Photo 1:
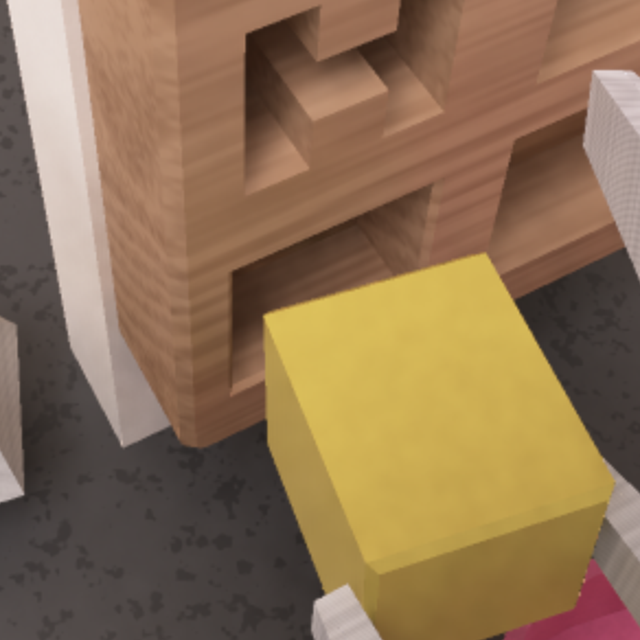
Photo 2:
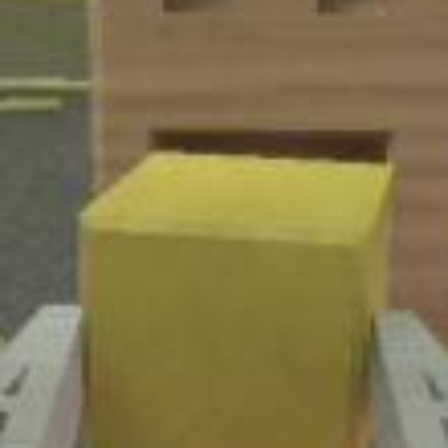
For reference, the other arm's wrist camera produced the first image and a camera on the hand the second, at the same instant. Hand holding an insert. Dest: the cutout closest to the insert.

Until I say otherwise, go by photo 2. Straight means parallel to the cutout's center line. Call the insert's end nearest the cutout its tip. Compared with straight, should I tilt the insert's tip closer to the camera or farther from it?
Closer to the camera.
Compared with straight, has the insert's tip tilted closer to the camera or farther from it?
Farther from the camera.
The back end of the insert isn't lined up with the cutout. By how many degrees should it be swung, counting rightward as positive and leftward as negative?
+9°
